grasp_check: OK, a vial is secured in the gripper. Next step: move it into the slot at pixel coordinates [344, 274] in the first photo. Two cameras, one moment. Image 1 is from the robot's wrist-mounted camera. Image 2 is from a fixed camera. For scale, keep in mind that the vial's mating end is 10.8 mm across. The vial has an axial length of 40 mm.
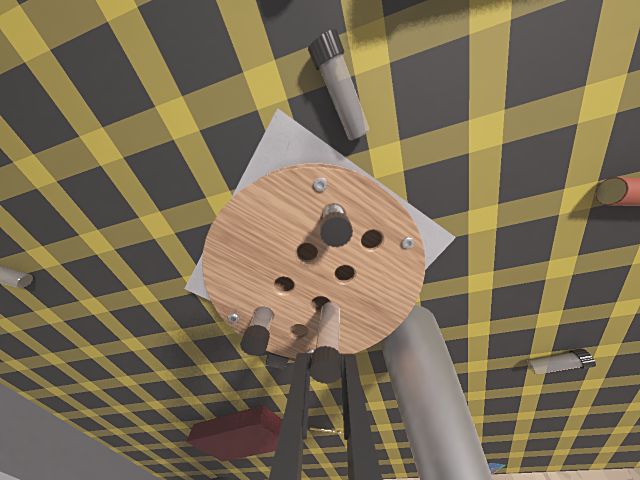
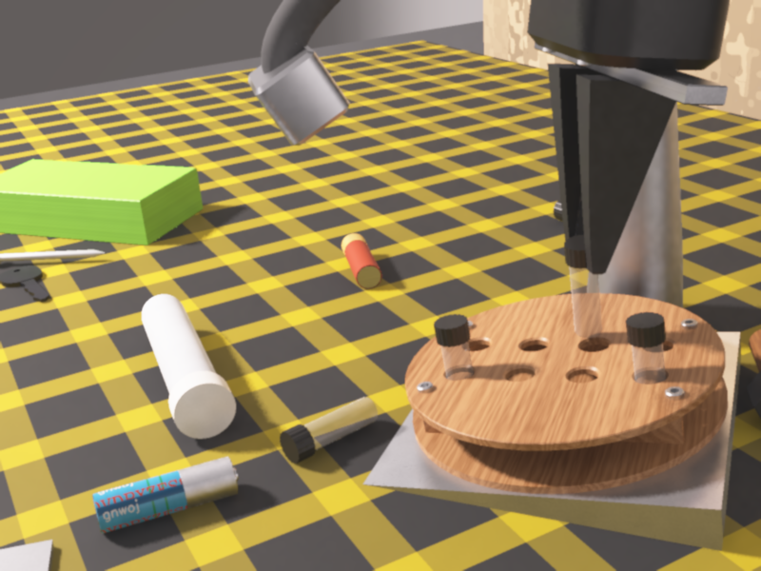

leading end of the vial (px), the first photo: (330, 309)
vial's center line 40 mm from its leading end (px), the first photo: (325, 372)
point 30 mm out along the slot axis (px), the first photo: (351, 311)
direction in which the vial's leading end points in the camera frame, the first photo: [0.08, -0.39, 0.92]
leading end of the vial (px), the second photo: (588, 331)
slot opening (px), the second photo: (534, 344)
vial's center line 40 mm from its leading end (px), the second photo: (581, 243)
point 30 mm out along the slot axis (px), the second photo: (524, 277)
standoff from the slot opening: 3.2 mm
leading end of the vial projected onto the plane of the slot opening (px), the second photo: (589, 338)
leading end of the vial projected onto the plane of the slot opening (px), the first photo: (330, 305)
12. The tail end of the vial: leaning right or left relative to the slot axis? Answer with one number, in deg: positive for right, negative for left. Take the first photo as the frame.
-6
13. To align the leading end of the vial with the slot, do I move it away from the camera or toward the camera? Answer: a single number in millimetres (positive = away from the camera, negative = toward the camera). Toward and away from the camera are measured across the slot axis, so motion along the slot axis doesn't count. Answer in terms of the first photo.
-19.8
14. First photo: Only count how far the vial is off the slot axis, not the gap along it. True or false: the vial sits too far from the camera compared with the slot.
True
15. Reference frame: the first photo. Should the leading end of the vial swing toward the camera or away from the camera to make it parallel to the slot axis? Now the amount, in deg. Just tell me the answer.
toward, 1 deg
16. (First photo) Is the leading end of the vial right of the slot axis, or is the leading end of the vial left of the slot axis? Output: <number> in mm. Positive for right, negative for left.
-10.2
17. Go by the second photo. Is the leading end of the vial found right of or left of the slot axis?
right
